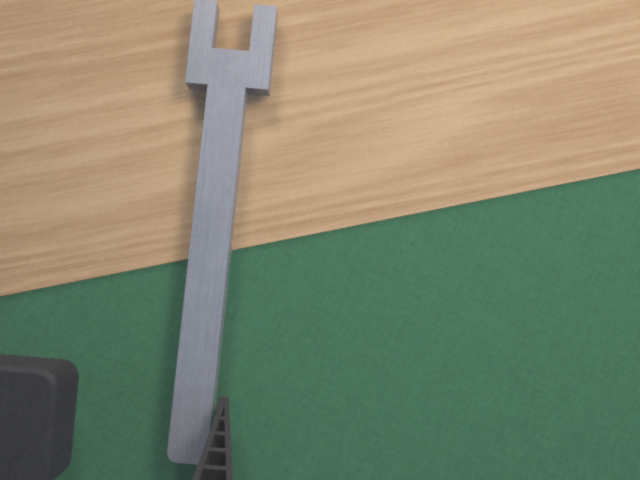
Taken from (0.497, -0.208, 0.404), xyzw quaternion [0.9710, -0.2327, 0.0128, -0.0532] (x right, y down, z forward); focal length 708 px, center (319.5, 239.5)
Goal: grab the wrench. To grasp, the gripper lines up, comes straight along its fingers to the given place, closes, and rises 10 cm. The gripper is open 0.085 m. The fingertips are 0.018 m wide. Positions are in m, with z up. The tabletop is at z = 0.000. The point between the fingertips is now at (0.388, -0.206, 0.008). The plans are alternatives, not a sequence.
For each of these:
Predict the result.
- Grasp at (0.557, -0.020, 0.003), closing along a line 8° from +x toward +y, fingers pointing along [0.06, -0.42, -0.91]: A finger hits the wrench on the way in.
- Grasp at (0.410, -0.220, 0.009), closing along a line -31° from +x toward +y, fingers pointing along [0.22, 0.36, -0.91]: It swings in the fingers, since they grip too far from its center of mass.
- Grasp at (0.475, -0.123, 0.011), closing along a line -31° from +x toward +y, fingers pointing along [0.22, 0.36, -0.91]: It's held firmly, and lifts cleanly.
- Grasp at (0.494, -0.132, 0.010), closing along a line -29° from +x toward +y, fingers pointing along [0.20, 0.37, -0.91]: It's held firmly, and lifts cleanly.
